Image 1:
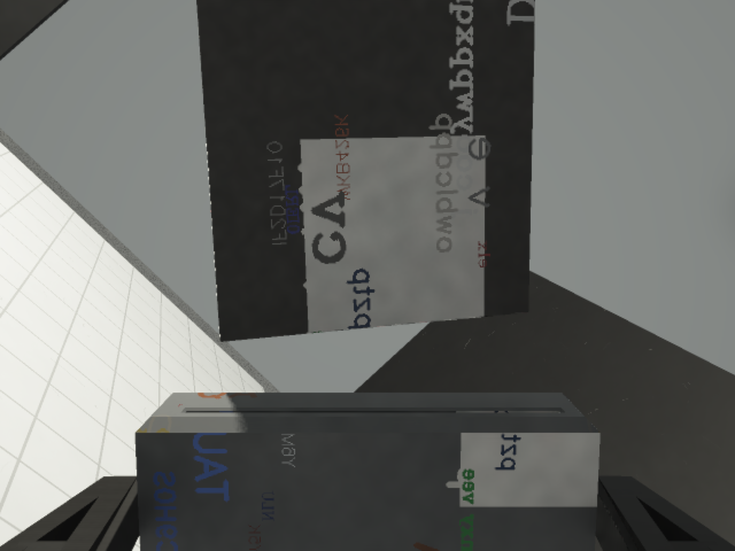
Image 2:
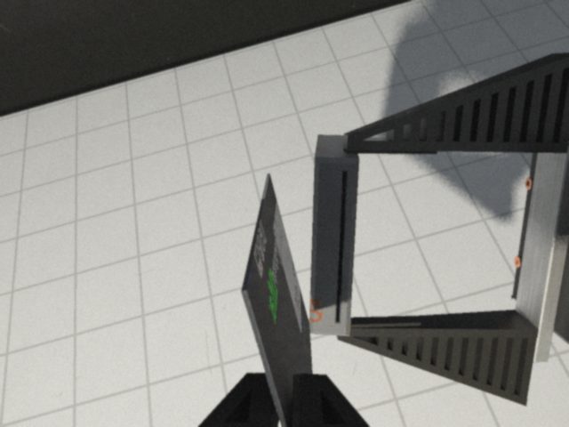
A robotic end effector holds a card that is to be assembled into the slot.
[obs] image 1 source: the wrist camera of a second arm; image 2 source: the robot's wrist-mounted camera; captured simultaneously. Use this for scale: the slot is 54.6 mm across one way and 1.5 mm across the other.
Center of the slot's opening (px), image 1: [373, 410]
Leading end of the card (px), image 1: [382, 326]
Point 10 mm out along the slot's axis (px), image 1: [373, 342]
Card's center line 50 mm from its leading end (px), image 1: [376, 14]
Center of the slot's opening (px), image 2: [341, 250]
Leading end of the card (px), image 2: [289, 251]
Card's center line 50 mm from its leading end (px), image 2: [288, 327]
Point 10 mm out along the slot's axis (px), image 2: [342, 260]
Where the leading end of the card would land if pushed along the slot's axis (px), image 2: [291, 243]
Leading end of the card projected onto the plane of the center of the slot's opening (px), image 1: [382, 377]
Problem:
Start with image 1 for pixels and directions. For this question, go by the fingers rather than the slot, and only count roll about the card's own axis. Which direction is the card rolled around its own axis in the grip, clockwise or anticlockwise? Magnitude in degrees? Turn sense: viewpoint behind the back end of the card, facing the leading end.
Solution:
Anticlockwise, 15°
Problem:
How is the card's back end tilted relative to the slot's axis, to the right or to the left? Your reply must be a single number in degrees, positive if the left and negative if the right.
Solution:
1
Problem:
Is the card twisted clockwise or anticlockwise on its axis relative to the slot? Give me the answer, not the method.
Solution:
Anticlockwise
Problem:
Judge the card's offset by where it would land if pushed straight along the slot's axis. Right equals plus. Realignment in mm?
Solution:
-1.5 mm
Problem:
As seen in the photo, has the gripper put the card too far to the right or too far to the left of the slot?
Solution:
It has put it too far to the right.
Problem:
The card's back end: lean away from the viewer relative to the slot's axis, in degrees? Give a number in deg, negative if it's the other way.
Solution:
-4
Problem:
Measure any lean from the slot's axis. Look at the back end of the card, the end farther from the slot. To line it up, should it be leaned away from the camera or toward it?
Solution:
Away
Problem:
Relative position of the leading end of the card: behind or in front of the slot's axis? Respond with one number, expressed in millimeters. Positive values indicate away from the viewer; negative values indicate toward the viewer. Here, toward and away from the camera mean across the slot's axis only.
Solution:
17.2
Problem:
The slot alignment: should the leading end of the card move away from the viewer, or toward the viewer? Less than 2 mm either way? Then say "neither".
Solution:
Toward
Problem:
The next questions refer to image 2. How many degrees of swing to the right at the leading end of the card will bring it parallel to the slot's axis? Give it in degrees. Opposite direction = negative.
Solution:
4
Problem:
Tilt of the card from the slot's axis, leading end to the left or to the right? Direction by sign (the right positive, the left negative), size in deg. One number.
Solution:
-4
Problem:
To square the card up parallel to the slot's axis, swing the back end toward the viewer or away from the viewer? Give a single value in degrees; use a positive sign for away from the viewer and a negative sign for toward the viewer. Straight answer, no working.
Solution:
-1
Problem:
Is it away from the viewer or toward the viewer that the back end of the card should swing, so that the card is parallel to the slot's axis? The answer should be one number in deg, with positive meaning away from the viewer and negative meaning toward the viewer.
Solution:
-1
